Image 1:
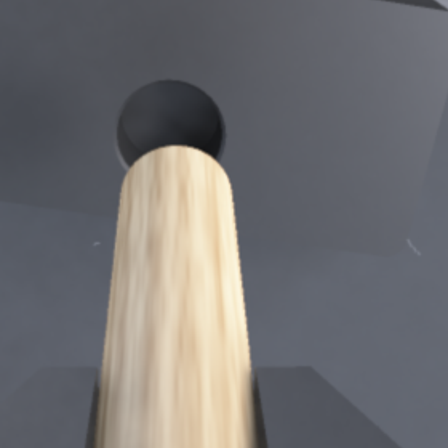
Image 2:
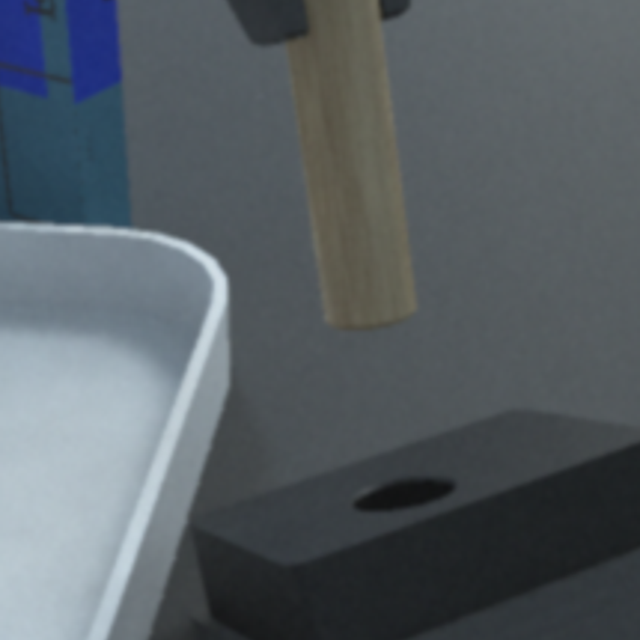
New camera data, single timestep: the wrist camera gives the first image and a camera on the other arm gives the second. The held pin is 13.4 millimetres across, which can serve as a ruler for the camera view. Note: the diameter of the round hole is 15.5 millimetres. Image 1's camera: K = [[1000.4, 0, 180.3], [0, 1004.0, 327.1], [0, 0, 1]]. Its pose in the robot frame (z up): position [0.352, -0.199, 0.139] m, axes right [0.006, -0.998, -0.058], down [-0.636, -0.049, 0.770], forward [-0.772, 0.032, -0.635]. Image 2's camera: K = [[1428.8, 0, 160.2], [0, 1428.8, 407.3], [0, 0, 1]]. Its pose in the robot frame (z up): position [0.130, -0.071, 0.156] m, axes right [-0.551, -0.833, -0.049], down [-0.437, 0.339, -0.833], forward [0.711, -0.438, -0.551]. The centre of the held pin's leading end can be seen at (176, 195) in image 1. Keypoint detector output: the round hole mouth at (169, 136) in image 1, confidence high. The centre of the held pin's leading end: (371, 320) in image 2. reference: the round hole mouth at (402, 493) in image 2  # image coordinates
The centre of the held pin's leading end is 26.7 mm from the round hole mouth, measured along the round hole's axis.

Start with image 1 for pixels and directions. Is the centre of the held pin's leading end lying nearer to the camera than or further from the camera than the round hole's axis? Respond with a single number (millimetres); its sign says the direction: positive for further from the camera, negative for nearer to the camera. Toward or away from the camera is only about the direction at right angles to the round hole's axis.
0

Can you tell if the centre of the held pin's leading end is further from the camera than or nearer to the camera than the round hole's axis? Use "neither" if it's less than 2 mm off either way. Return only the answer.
neither

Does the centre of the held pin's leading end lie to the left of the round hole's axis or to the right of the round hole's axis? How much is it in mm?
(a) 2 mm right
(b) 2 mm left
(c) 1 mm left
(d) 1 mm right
d

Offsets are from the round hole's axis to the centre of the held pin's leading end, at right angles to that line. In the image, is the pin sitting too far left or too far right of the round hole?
Right

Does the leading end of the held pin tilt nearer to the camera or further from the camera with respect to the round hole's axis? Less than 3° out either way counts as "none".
nearer

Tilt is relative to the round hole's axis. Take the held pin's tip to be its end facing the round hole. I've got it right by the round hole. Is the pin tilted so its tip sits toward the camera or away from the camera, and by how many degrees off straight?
Tip toward the camera, 5°

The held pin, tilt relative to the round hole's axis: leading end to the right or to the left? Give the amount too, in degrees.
0°
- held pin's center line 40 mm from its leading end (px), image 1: (176, 387)
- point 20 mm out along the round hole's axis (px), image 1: (168, 180)
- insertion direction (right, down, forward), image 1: [0.00, -0.45, 0.89]
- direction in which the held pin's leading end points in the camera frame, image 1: [0.00, -0.54, 0.84]
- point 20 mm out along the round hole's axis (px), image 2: (377, 365)
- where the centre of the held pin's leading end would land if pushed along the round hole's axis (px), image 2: (405, 491)
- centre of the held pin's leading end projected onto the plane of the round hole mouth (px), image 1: (176, 133)
